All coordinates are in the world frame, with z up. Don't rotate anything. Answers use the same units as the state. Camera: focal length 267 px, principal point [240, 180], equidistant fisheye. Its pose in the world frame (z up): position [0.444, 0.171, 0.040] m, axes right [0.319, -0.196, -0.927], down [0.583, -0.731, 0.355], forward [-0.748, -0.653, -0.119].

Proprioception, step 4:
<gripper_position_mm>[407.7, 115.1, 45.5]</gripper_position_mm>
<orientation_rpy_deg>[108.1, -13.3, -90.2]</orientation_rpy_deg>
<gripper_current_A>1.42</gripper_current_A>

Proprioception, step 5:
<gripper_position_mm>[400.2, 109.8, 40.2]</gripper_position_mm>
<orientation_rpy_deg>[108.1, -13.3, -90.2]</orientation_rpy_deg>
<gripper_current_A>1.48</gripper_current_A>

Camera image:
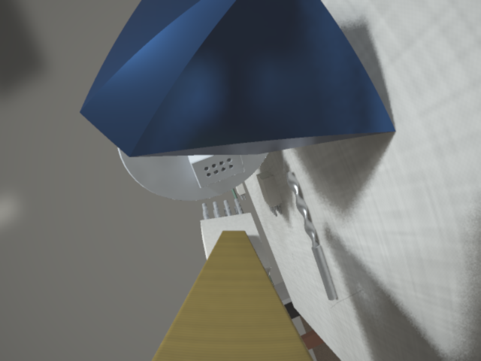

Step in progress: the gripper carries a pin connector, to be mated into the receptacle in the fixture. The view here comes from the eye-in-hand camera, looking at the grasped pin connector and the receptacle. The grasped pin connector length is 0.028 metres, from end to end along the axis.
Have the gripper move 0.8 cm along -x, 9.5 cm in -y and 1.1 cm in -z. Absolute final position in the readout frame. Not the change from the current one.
[392.2, 14.8, 29.2]

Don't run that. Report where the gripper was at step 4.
[407.7, 115.1, 45.5]
